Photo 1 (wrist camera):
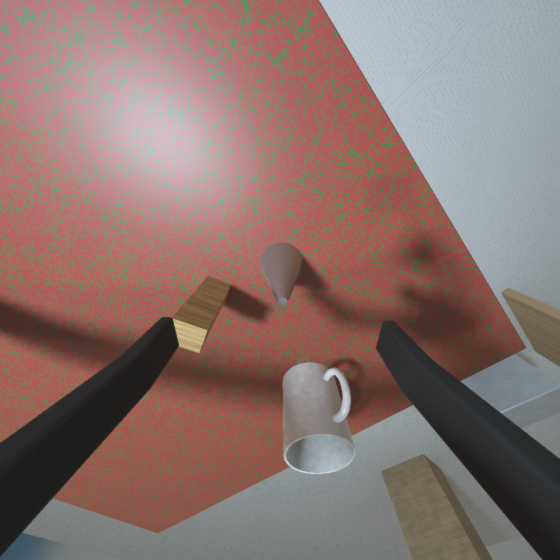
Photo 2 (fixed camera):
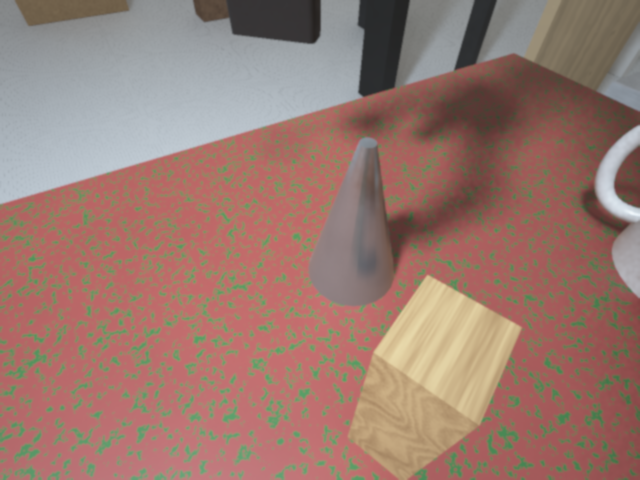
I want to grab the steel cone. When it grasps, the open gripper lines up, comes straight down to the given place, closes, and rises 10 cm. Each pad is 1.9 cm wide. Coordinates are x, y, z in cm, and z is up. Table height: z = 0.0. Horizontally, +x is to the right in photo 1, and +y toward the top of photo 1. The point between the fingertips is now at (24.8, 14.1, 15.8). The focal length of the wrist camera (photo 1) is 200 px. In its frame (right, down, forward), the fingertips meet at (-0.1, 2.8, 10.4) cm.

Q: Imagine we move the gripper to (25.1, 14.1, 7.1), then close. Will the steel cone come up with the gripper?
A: No.

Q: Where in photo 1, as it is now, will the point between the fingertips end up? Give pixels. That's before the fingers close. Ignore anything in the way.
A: (282, 271)

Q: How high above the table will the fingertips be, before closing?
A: 7.1 cm
